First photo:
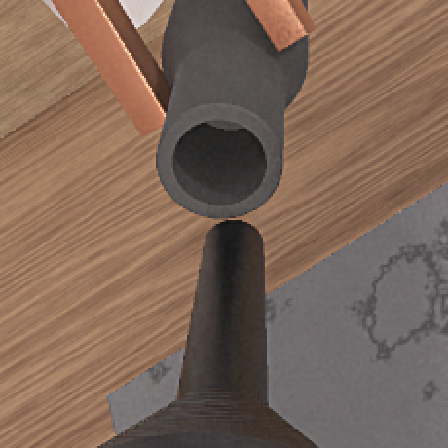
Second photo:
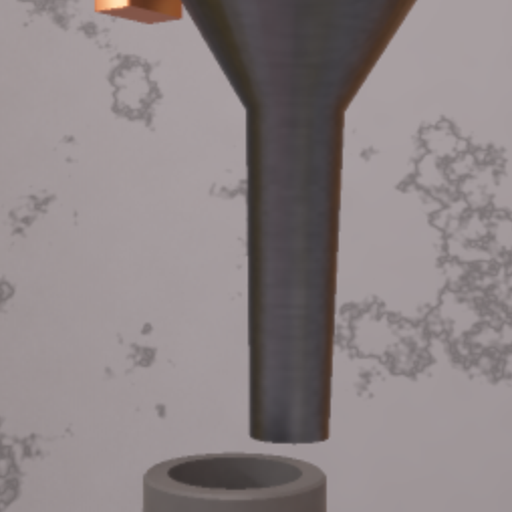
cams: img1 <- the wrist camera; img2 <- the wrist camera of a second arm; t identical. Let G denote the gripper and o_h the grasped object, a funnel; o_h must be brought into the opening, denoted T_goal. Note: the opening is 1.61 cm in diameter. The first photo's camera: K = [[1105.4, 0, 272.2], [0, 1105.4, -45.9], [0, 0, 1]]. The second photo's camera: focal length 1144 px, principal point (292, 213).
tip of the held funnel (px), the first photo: (233, 246)
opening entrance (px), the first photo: (219, 163)
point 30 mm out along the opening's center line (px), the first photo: (205, 259)
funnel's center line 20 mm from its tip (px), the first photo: (228, 318)
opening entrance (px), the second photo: (235, 472)
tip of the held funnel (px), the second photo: (289, 436)
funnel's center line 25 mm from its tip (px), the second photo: (292, 246)
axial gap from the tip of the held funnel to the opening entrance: 0.001 m
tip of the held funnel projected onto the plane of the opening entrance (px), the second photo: (289, 447)
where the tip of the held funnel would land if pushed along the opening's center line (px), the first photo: (234, 241)

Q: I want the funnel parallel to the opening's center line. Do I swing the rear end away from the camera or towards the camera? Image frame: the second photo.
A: towards

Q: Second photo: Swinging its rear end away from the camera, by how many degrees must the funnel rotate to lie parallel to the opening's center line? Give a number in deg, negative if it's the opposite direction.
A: -2

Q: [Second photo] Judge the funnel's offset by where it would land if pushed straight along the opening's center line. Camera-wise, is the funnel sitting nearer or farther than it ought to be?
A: farther

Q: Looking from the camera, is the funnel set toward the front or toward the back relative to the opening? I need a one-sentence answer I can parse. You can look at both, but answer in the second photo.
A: It is set toward the back.

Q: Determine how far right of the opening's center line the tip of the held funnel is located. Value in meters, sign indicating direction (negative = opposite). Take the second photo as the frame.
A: 0.007

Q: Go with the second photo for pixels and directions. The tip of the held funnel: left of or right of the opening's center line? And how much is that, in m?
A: right, 0.007 m

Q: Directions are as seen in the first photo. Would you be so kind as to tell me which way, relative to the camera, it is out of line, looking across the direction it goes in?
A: Away from the camera

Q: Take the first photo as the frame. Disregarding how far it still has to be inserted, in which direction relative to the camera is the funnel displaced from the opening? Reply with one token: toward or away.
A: away
